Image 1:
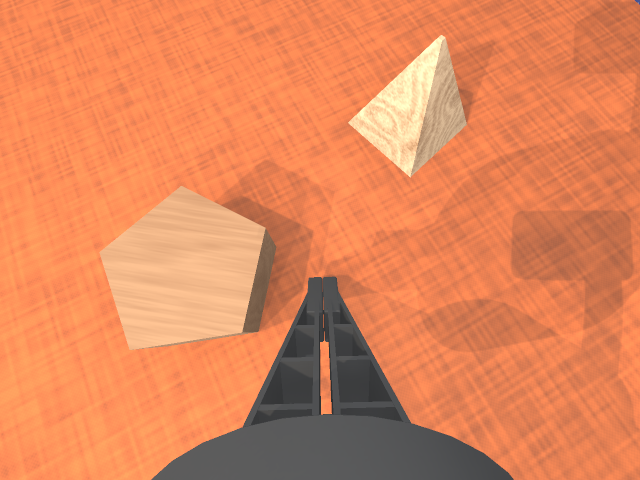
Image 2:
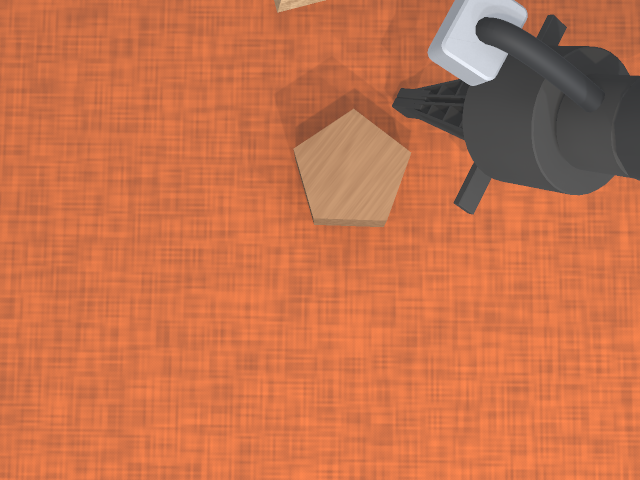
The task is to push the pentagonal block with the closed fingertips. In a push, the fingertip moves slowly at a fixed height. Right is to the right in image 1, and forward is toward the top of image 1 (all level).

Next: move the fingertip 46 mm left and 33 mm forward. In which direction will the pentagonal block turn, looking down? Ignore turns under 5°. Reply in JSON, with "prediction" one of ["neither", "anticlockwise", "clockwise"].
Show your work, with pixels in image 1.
The push goes from (322, 290) to (245, 233).
In image 1, it goes mostly left.
The center of mass is at (198, 272). Projected to the push's height, it's at (206, 276).
The push's line passes above the center of mass.
Pushing left, above the center of mass, turns it counterclockwise.
Answer: {"prediction": "anticlockwise"}

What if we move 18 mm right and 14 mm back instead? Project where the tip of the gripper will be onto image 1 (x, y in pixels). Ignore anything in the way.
(356, 316)
